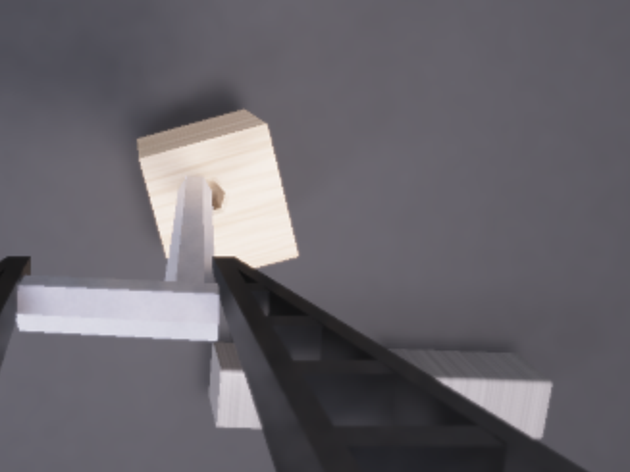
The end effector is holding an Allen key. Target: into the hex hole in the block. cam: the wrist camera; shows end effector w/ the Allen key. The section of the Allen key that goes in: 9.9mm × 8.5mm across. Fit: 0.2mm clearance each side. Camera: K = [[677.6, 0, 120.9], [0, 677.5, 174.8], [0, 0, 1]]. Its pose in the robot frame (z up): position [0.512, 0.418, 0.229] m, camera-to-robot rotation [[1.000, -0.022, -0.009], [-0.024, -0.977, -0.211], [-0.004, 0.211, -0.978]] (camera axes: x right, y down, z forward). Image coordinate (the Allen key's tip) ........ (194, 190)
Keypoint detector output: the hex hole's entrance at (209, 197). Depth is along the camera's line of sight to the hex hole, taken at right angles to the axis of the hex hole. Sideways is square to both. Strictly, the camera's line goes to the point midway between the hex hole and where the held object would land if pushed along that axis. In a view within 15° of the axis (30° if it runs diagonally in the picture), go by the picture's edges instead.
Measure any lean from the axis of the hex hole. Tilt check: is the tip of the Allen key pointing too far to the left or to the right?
right
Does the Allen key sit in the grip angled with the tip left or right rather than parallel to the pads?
right
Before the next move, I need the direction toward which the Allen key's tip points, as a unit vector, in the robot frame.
[0.11, 0.01, -0.99]
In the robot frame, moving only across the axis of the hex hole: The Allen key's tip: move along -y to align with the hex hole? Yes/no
yes
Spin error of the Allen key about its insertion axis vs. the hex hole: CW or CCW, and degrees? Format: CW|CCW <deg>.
CW 15.7
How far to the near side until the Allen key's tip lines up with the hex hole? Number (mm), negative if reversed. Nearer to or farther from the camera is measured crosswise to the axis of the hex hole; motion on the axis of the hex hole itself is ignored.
-4.6
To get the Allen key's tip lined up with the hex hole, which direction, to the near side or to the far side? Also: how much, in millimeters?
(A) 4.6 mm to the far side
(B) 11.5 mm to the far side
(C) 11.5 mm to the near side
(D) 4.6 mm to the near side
A
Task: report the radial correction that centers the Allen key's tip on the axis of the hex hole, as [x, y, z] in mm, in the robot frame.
[4.6, -3.0, 0.0]
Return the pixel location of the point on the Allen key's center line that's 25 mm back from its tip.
(193, 213)
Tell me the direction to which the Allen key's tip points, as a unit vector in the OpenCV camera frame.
[0.12, -0.23, 0.97]
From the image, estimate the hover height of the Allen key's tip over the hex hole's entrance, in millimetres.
2.2
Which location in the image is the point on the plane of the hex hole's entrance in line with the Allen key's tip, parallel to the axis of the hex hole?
(194, 188)
